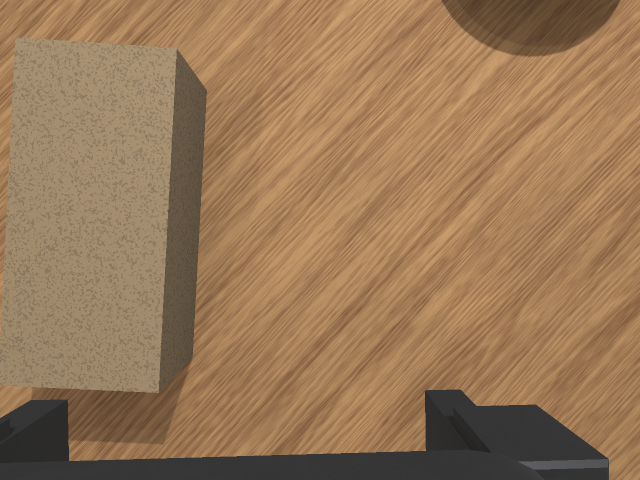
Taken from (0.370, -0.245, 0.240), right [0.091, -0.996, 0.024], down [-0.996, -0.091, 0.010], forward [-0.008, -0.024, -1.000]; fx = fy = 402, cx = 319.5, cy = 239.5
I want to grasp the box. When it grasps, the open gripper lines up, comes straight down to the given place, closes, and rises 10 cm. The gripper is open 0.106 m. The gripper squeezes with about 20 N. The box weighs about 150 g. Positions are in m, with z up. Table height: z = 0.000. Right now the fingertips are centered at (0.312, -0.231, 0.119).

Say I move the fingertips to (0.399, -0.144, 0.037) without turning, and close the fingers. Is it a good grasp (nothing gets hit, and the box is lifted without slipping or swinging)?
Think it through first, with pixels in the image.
Open fingertips: (7, 159) and (222, 157)
Their height above the table: 0.037 m
Way in: clear.
The fingers overlap it by 0.017 m from their tips.
Width at the pads: 0.074 m
Once gripped, the pads press on it about 5° from head-on.
Weight: about 150 g
Center of mass: (115, 219), 0.029 m horizontally from the middle of where it's gripped
The pads can hold that.
Answer: Yes
